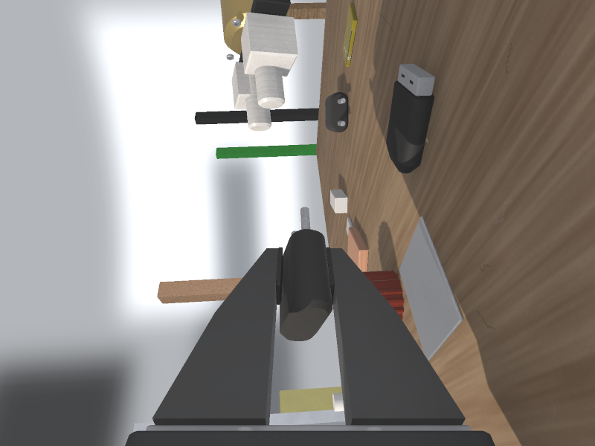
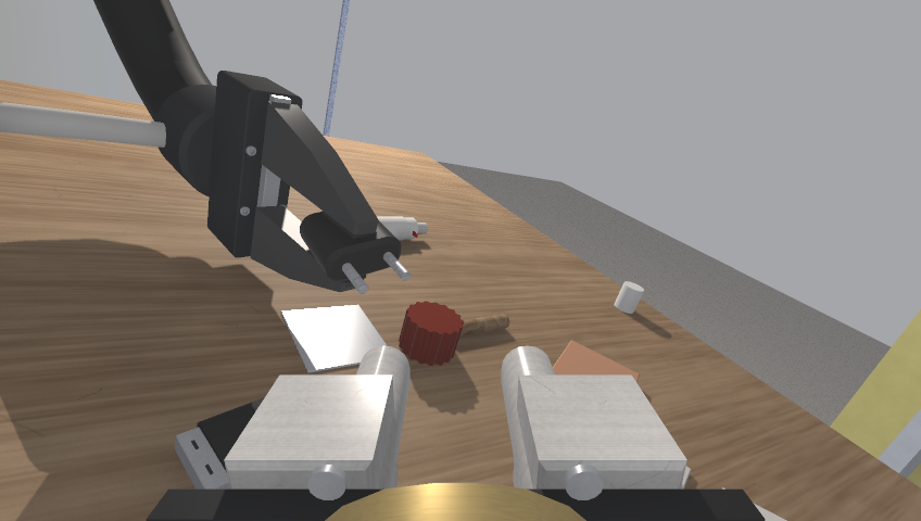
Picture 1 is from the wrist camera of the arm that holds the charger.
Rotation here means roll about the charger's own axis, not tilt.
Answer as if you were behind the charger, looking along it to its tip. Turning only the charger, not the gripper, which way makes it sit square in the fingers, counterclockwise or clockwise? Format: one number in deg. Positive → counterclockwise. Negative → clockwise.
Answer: +15
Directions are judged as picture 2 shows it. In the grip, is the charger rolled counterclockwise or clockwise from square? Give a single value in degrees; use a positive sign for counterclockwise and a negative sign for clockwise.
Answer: +15
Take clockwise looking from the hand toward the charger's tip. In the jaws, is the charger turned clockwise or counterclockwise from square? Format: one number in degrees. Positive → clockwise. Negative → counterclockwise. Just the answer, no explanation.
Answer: +15
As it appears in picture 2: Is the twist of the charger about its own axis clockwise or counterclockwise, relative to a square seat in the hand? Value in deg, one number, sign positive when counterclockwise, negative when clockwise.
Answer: +15
